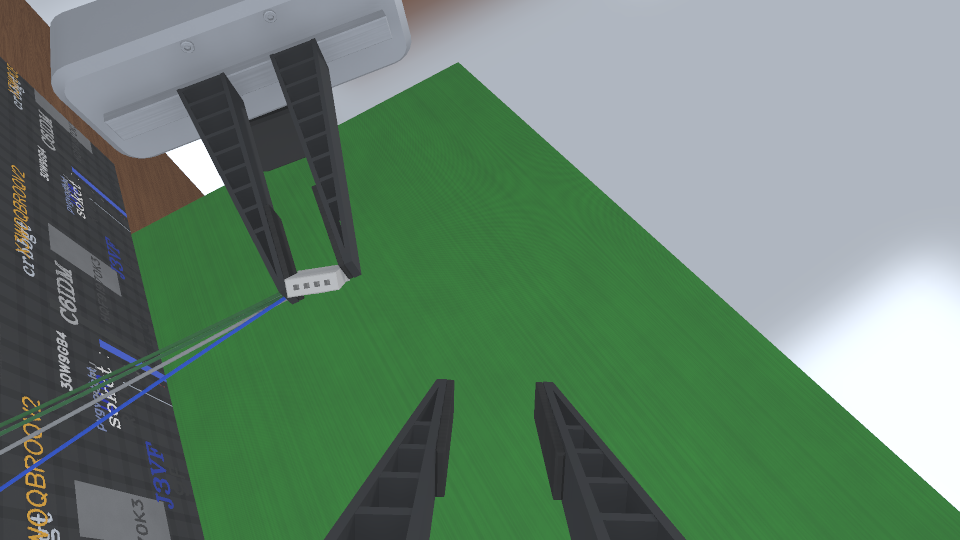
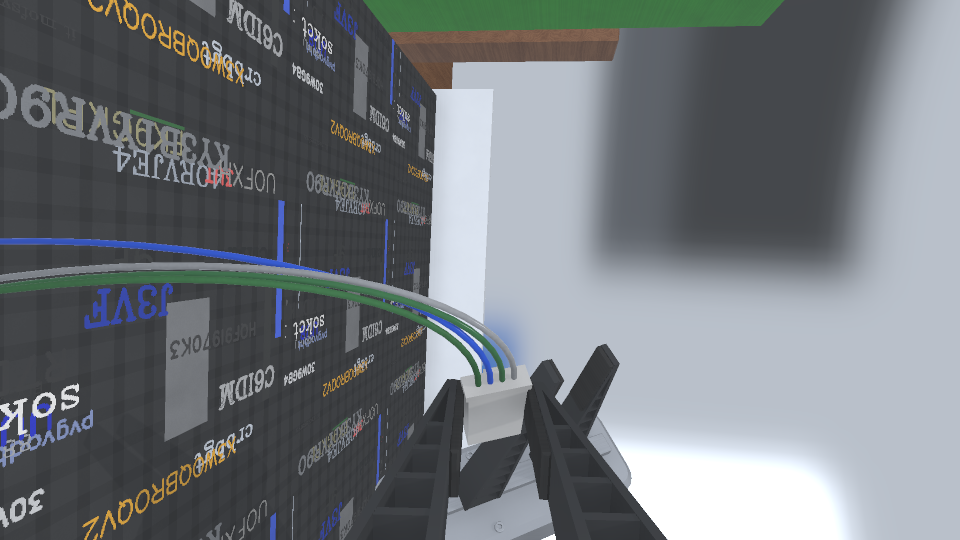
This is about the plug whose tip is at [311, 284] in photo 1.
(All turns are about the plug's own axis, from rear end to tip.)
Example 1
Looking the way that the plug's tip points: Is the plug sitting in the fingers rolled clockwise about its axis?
no
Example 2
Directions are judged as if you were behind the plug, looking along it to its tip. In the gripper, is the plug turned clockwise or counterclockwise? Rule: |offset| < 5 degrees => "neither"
counterclockwise
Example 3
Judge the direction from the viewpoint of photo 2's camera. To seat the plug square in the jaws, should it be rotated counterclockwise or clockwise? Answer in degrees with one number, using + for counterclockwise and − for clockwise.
-15
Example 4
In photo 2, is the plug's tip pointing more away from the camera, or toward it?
away
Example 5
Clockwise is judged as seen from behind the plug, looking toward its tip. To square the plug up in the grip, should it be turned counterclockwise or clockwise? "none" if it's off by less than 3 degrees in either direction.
clockwise
